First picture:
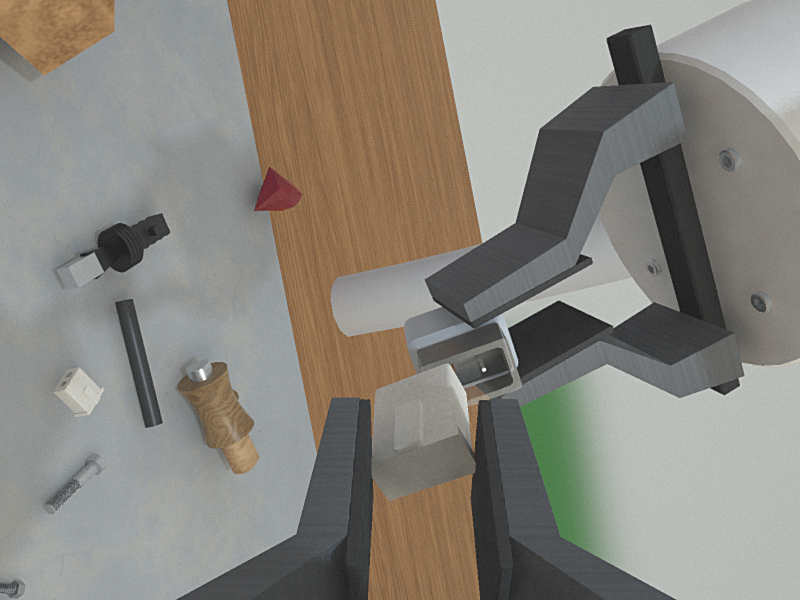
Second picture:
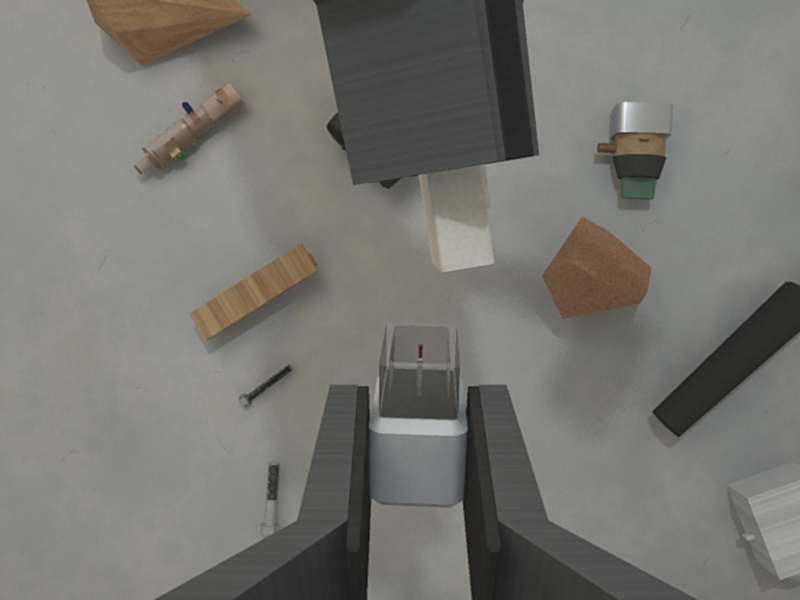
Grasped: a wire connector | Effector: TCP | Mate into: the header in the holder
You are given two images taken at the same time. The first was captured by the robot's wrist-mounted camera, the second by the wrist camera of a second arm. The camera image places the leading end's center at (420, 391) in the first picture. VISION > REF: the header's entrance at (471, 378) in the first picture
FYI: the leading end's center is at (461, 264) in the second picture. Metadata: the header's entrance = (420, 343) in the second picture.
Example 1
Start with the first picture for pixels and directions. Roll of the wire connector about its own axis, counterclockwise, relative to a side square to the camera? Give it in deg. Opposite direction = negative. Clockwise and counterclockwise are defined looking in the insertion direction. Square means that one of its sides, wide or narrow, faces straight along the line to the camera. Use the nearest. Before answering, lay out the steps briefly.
Across its leading end, its midline runs from (384, 405) to (458, 378)
Square to the camera, that would run from (380, 392) to (461, 391)
So it's rolled about 24° counterclockwise
Answer: 24
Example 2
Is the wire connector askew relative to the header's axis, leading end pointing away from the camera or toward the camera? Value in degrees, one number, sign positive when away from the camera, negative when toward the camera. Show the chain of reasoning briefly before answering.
Leading end at (420, 391)
10 mm back along its center line: (421, 430)
If it were straight, that would be at (426, 419)
The difference has a component of 9.6 px away from the camera
At about 5.09 px/mm, that's 9.6 / 5.09 = 1.9 mm
Its tail end leans asin(1.9 / 10) = 11° that way, so its leading end points toward the camera
Answer: -11
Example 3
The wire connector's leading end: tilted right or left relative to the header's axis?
right
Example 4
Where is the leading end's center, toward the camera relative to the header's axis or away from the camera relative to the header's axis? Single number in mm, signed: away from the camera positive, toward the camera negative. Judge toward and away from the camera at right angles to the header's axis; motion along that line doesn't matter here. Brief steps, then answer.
The first picture: leading end at (420, 391), header at (471, 378)
The second picture: leading end at (461, 264), header at (420, 343)
Let g be the gap along the axis, d the offset away from the first picture's camera, and s the offset to the right in the first picture
s ≈ -10.0 mm
In the first picture it looks -0.6 mm out along the axis: 0.48 g + 0.87 d + 0.07 s = -0.6
In the second picture it looks 13.3 mm out along the axis: 0.93 g + 0.03 d - 0.37 s = 13.3
Solving: g = 10.5 mm, d = -5.7 mm
Answer: -5.7
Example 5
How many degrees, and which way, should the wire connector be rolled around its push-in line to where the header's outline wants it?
7° clockwise.
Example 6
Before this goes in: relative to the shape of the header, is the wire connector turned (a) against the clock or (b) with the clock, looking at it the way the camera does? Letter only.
a
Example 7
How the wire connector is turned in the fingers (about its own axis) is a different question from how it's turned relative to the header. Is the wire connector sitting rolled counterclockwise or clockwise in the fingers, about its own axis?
counterclockwise
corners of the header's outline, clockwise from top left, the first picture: (427, 371), (501, 345), (514, 384), (441, 409)
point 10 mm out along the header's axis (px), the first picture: (479, 402)
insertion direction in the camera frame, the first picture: [-0.06, -0.35, 0.93]
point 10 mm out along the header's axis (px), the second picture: (422, 283)
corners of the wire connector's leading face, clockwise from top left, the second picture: (431, 263), (478, 256), (495, 265), (442, 274)
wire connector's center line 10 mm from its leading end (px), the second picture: (453, 204)
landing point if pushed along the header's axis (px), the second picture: (459, 323)
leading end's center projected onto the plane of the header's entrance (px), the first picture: (415, 366)
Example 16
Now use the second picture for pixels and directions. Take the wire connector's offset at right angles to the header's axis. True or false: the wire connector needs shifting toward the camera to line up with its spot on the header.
True
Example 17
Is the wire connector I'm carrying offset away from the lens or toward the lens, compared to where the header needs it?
It's offset away from the lens.
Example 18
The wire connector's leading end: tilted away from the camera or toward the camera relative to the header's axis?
toward
